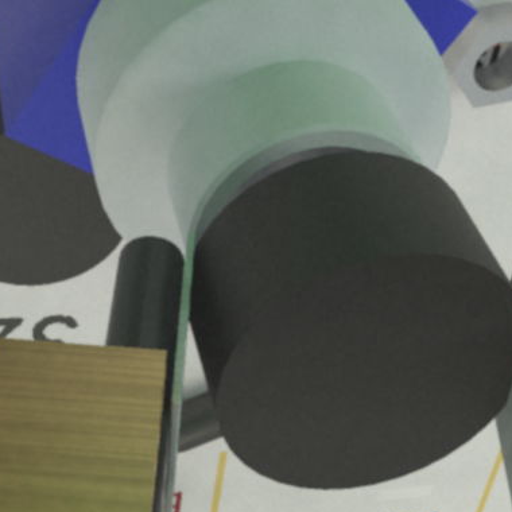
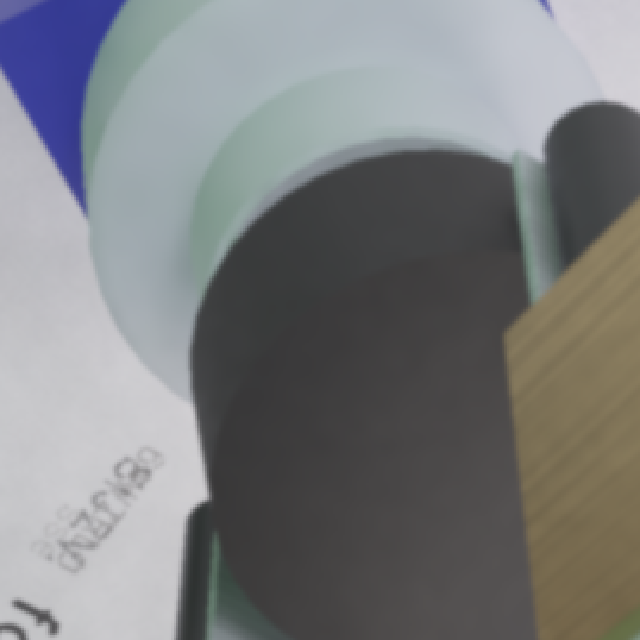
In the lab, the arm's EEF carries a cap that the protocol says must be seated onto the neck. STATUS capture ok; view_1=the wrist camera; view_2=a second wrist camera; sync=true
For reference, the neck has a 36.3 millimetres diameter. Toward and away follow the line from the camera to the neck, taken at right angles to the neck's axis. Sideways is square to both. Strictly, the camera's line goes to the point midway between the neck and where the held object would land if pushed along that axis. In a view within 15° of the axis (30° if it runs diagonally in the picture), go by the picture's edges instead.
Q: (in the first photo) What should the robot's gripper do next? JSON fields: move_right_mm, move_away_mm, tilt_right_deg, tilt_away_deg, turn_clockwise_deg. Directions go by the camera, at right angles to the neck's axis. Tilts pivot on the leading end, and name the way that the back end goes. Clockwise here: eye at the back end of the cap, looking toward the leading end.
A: {"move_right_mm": 0.3, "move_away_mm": 0.2, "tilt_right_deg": 0, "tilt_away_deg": 0, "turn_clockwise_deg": 0}
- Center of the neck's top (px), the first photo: (313, 233)
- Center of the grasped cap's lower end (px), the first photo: (328, 273)
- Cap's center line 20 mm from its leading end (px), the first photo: (373, 375)
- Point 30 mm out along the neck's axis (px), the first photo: (378, 382)
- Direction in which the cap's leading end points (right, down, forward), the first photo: [-0.20, -0.64, 0.74]
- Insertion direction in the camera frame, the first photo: [-0.20, -0.64, 0.74]
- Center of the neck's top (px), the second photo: (394, 308)
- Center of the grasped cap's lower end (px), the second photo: (409, 354)
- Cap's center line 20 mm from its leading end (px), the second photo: (455, 470)
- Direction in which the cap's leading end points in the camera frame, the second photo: [-0.10, -0.46, 0.88]
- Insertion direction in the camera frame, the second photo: [-0.10, -0.46, 0.88]
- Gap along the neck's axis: 9 mm
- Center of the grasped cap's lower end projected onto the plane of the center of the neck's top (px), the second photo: (392, 311)
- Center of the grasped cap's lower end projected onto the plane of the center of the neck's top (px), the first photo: (311, 234)
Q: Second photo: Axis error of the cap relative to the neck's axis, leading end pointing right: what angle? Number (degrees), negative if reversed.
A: 0.1
